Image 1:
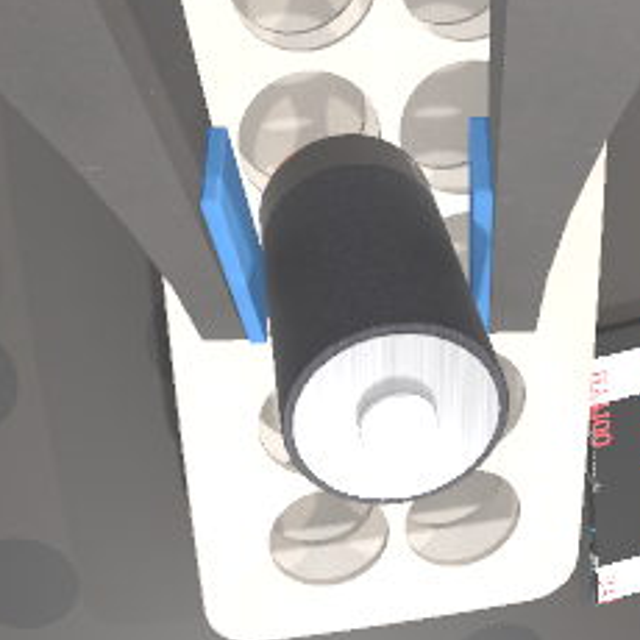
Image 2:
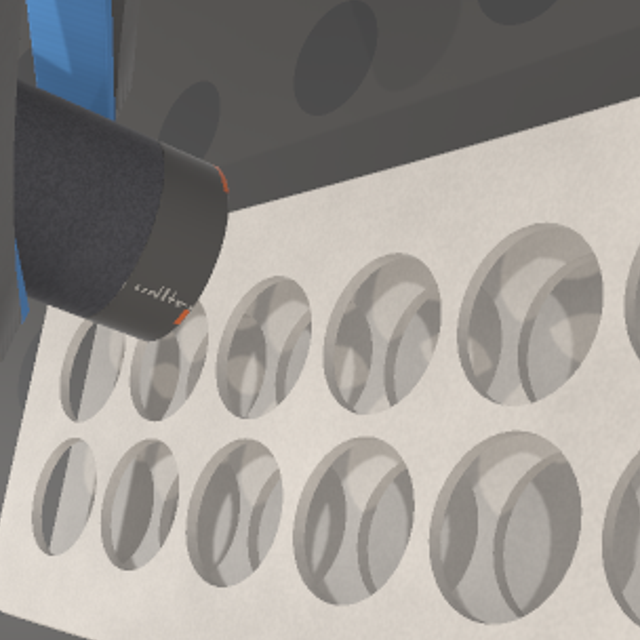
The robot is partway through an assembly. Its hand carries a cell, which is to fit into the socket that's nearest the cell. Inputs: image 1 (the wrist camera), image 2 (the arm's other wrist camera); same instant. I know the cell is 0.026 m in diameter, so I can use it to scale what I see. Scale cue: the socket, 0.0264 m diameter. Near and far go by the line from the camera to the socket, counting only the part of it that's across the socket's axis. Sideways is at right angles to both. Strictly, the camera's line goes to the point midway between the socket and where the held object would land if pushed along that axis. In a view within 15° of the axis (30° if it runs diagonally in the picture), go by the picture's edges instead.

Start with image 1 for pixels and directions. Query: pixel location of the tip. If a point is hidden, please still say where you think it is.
(346, 213)
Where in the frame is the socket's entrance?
(309, 141)
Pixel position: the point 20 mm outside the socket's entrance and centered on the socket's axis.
(327, 177)
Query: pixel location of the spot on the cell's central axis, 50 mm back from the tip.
(397, 420)
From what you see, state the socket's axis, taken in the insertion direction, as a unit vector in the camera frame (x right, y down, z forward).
[-0.23, -0.37, 0.90]
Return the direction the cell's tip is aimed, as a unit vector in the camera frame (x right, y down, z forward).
[-0.16, -0.47, 0.87]
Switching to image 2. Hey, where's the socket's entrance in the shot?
(379, 333)
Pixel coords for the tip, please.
(178, 253)
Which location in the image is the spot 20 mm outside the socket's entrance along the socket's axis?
(284, 298)
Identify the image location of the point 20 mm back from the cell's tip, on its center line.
(49, 200)
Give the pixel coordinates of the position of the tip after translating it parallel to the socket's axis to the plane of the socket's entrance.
(387, 329)
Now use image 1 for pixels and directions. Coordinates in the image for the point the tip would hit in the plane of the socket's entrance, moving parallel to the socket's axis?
(307, 132)
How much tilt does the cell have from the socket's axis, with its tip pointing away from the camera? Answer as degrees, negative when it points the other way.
-4.6
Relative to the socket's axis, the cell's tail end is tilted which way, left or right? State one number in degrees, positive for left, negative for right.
5.9
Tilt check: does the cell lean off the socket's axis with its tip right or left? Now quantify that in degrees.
Right, 5.9°
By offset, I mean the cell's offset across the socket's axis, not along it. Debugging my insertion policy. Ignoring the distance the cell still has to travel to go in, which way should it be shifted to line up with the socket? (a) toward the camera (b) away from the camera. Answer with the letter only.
b
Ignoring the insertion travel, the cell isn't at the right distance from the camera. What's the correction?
Move it farther from the camera.
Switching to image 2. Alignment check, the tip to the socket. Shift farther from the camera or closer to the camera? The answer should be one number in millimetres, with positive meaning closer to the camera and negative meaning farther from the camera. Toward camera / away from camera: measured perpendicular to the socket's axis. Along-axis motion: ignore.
-2
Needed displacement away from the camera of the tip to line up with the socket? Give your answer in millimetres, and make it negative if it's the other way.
2
